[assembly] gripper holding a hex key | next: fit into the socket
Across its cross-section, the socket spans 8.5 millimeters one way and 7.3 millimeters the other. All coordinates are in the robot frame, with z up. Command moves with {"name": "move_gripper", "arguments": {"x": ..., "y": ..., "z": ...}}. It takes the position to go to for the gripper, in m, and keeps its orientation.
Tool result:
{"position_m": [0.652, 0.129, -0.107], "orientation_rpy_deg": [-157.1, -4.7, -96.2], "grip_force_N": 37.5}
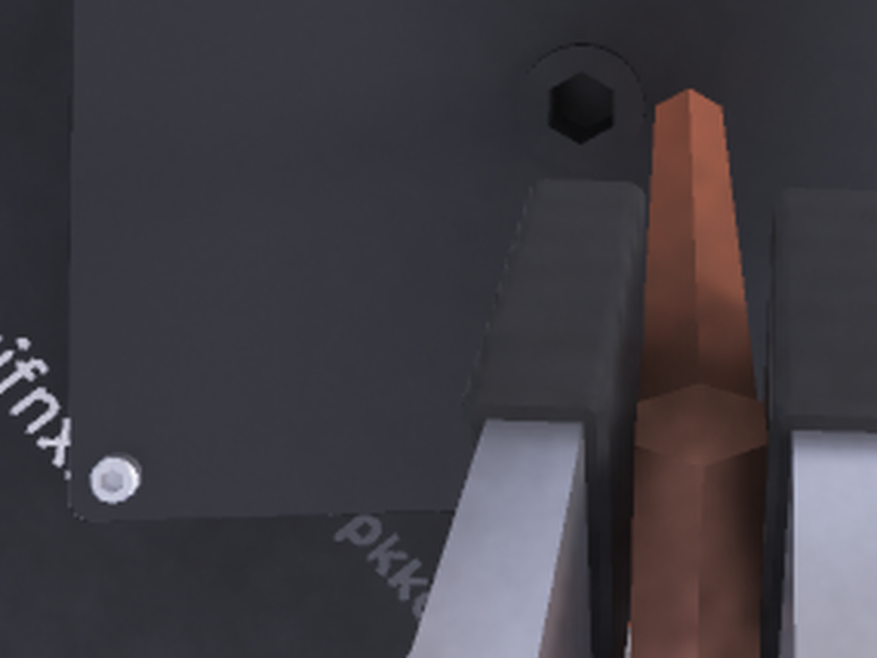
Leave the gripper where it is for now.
{"name": "move_gripper", "arguments": {"x": 0.652, "y": 0.129, "z": -0.107}}
